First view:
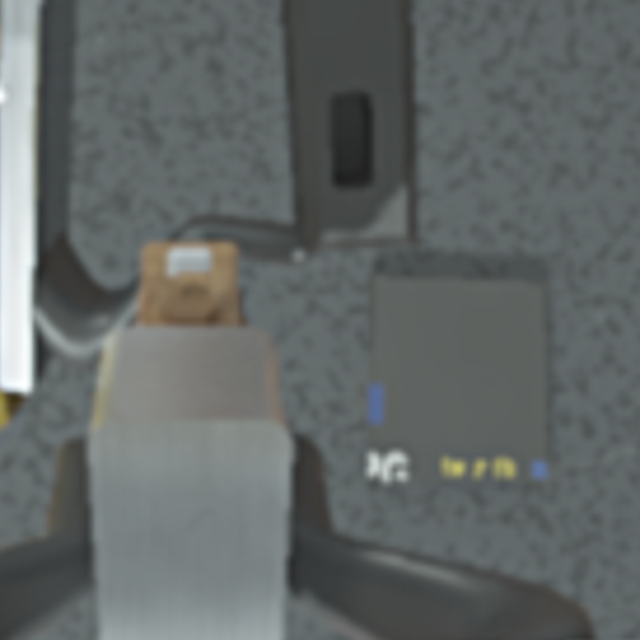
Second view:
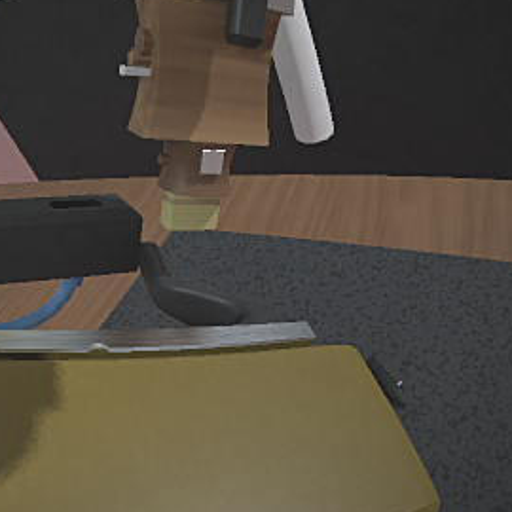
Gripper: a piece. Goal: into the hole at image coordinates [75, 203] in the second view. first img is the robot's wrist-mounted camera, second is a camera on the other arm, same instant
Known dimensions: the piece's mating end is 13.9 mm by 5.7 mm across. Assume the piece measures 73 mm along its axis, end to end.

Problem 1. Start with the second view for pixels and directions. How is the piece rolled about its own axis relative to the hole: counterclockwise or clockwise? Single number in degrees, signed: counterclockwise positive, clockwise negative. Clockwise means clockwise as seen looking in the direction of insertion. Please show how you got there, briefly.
Across its leading end, its midline runs from x=163, y=226 to x=211, y=225
Matched to the hole, that would run from x=164, y=226 to x=209, y=224
So it's rolled about 5° clockwise
=> -5
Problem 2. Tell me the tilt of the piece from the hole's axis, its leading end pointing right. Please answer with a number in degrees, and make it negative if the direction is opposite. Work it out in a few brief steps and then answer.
Leading end at x=187, y=225
50 mm back along its center line: x=209, y=17
If it were straight, that would be at x=204, y=17
The difference has a component of 5.3 px right
At about 4.36 px/mm, that's 5.3 / 4.36 = 1.2 mm
Its back end leans asin(1.2 / 50) = 1° that way, so its leading end points left
=> -1
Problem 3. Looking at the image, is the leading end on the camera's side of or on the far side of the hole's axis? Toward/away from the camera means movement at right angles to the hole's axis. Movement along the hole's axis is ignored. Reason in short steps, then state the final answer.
The second view: leading end at x=187, y=225, hole at x=75, y=203
The first view: leading end at x=190, y=296, hole at x=351, y=140
Let g be the gap along the axis, d the offset away from the second view's camera, and s the offset to the right in the second view
s ≈ 30.1 mm
In the second view it looks -4.1 mm out along the axis: 0.95 g + 0.31 d - 0.04 s = -4.1
In the first view it looks 7.5 mm out along the axis: 0.27 g + 0.76 d + 0.6 s = 7.5
Solving: g = 1.7 mm, d = -14.5 mm
=> camera's side
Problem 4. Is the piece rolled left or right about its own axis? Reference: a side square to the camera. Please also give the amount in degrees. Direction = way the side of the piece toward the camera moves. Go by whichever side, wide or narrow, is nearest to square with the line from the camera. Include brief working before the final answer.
Across its leading end, its midline runs from x=163, y=226 to x=211, y=225
Square to the camera, that would run from x=162, y=221 to x=213, y=230
So it's rolled about 27° right
=> 27° right
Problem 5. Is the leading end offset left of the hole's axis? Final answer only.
no
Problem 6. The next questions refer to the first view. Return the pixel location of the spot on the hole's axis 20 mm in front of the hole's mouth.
x=373, y=176
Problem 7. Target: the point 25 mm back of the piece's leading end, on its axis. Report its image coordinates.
x=190, y=369
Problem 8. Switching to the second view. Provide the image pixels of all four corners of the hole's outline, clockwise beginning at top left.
x=48, y=201, x=96, y=199, x=104, y=206, x=53, y=209
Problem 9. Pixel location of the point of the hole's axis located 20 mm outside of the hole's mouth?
x=77, y=133
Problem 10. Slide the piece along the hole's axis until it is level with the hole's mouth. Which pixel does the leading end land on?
x=187, y=232
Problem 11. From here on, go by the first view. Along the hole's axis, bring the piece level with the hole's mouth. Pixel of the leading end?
x=190, y=292
